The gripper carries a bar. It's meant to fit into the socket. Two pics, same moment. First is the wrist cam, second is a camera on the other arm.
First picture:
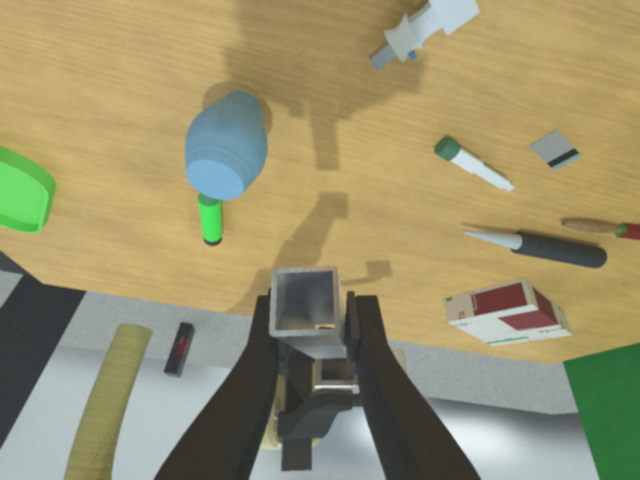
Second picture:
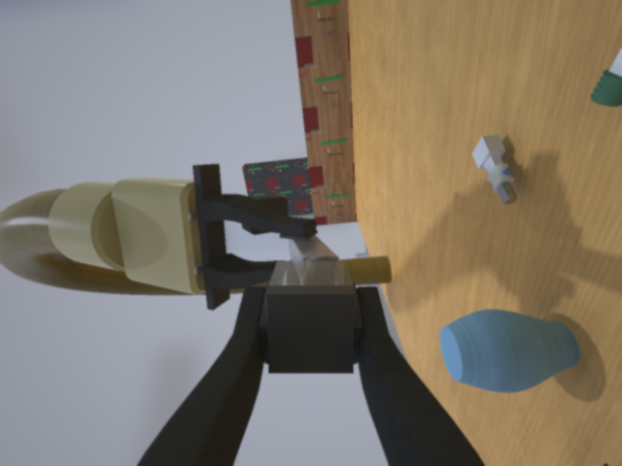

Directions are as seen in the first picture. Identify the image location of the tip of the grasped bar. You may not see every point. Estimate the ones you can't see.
(330, 339)
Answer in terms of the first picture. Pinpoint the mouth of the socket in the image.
(337, 362)
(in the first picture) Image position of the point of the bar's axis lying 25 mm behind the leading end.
(324, 331)
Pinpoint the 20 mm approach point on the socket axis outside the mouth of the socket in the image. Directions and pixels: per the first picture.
(337, 352)
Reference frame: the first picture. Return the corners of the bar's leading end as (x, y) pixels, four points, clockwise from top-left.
(312, 322), (346, 321), (348, 357), (313, 358)
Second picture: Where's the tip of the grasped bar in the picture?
(321, 274)
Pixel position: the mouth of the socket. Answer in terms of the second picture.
(311, 291)
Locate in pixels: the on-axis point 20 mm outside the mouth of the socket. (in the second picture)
(311, 271)
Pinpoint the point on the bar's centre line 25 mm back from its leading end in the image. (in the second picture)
(311, 259)
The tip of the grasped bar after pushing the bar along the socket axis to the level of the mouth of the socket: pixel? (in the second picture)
(323, 299)
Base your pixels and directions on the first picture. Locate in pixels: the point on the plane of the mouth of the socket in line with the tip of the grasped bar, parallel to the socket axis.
(330, 353)
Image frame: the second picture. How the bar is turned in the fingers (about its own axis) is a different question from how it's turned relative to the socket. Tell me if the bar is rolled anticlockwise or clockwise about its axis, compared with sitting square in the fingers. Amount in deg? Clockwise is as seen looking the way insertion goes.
Anticlockwise, 1°
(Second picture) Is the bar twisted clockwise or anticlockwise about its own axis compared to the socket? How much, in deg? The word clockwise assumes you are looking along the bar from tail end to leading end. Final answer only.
0°
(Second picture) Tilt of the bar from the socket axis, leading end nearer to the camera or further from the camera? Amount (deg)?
Nearer, 3°
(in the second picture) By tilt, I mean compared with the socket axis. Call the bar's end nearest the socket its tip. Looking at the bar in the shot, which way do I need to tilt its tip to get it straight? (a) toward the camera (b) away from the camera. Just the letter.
b
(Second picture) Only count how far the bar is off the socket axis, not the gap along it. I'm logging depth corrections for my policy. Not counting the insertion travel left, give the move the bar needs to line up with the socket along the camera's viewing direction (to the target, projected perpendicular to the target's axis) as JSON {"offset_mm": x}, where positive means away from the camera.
{"offset_mm": -3.2}
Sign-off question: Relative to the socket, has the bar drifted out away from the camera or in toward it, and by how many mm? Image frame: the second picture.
Out away from the camera, 3.2 mm
